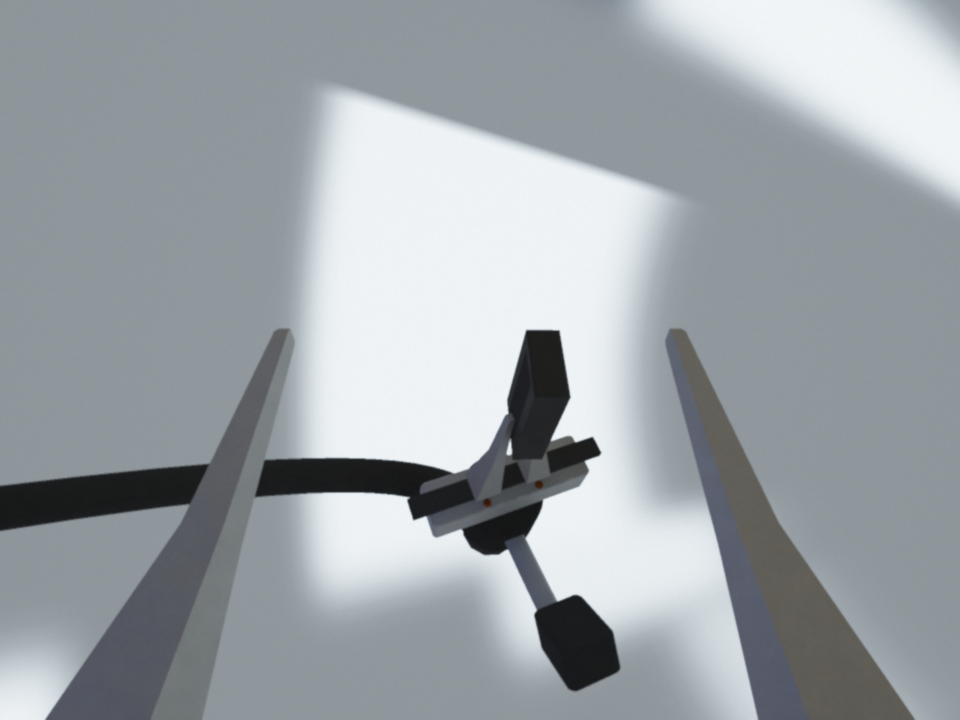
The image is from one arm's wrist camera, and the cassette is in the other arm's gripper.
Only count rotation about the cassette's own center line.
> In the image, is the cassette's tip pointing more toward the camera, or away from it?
toward
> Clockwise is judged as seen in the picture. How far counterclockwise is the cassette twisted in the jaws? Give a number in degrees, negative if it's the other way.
-18
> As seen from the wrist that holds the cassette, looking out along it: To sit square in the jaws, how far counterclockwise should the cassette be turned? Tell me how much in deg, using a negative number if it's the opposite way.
-18
